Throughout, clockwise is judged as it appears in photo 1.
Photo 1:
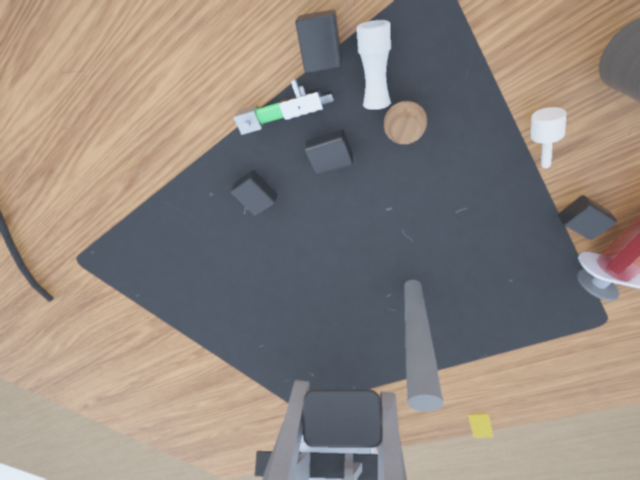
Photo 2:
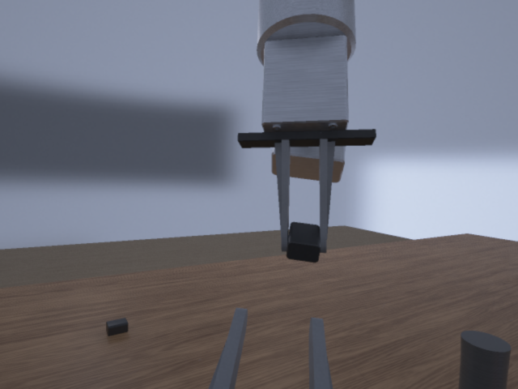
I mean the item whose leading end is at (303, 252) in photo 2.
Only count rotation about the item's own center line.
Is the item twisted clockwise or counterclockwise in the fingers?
counterclockwise
